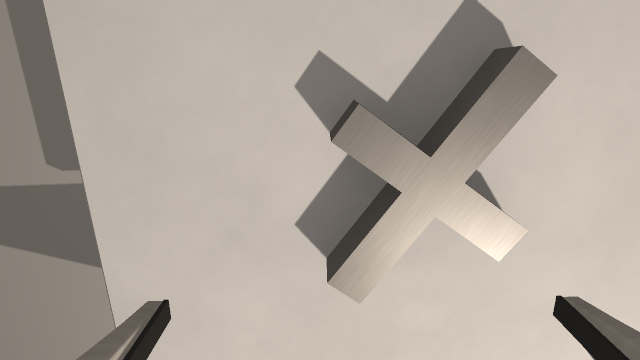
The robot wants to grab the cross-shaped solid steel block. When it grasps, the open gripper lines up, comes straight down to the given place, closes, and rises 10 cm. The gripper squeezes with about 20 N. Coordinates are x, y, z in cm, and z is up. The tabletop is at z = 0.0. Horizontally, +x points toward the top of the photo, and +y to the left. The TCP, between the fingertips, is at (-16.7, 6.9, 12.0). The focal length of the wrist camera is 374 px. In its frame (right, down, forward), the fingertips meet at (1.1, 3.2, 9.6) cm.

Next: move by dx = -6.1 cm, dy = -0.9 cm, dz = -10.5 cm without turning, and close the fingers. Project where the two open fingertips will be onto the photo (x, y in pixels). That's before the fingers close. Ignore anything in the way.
(268, 288) and (440, 286)

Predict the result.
It slips out as the fingers close.

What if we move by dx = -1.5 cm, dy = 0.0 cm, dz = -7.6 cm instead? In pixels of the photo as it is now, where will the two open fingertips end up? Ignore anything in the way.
(237, 236) and (449, 234)
